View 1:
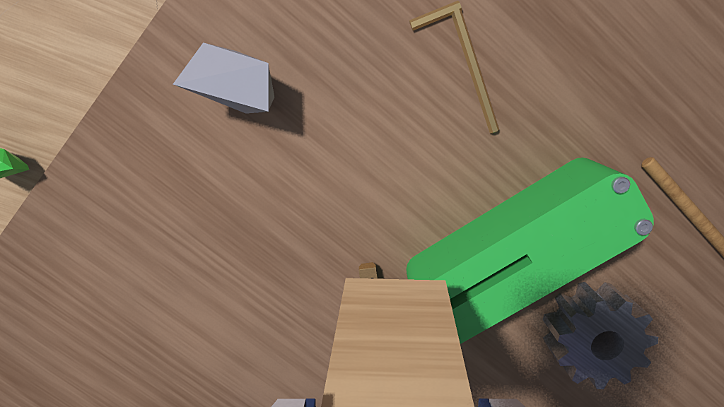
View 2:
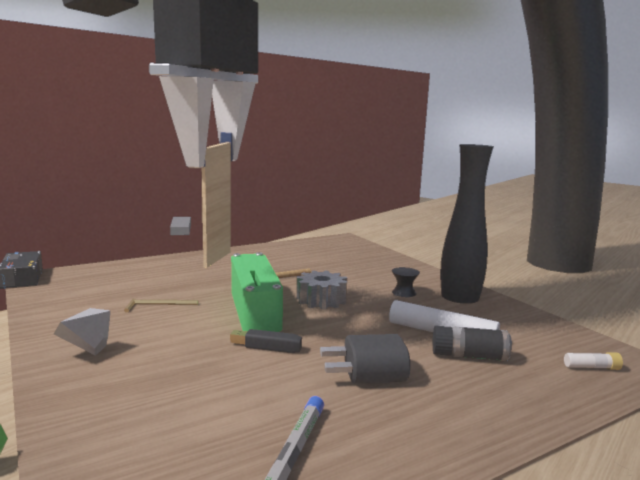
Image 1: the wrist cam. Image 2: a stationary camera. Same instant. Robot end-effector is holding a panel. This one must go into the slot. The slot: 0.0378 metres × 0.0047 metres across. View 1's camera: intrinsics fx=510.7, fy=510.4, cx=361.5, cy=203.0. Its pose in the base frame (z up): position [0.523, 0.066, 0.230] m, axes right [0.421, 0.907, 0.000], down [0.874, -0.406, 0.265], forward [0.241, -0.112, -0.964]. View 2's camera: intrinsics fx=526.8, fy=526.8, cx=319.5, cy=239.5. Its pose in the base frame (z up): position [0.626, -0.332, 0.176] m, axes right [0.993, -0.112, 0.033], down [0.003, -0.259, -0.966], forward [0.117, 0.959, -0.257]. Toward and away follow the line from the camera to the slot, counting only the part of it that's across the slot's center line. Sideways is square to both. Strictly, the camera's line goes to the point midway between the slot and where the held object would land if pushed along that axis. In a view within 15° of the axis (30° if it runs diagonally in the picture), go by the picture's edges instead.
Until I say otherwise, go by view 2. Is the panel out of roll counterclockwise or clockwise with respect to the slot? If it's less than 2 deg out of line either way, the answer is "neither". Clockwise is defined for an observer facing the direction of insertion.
Clockwise

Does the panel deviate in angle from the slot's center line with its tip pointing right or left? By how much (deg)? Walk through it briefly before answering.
Tip at (217, 259)
50 mm back along its center line: (217, 193)
If it were straight, that would be at (216, 192)
The difference has a component of 0.7 px right
At about 1.44 px/mm, that's 0.7 / 1.44 = 0.5 mm
Its rear end leans asin(0.5 / 50) = 1° that way, so its tip points left
Final answer: Left, 1 deg

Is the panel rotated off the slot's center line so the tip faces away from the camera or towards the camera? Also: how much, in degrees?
Away, 4 deg

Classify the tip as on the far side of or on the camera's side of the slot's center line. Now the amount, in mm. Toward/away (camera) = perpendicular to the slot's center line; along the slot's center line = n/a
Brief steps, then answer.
View 2: tip at (217, 259), slot at (255, 277)
View 1: tip at (395, 282), slot at (489, 282)
Let g be the gap along the axis, d the offset away from view 2's camera, and s the offset to the right in view 2
s ≈ -28.6 mm
In view 2 it looks 13.5 mm out along the axis: 0.95 g + 0.33 d + 0.01 s = 13.5
In view 1 it looks -29.0 mm across the axis (right is positive): 1.0 d - 0.07 s = -29.0
Solving: g = 25.3 mm, d = -31.0 mm
Final answer: Camera's side, 31.0 mm

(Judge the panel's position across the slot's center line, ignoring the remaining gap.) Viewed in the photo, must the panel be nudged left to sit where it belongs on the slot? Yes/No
No

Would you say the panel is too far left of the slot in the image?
Yes
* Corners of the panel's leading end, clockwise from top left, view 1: (345, 277), (445, 280), (445, 286), (345, 284)
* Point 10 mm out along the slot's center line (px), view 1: (495, 292)
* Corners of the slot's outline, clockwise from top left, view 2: (249, 270), (254, 270), (261, 285), (255, 285)
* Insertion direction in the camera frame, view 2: [-0.03, 0.97, 0.26]
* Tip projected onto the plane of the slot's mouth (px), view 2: (218, 292)
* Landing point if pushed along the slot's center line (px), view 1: (391, 256)

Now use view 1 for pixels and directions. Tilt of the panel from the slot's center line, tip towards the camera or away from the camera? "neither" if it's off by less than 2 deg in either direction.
neither
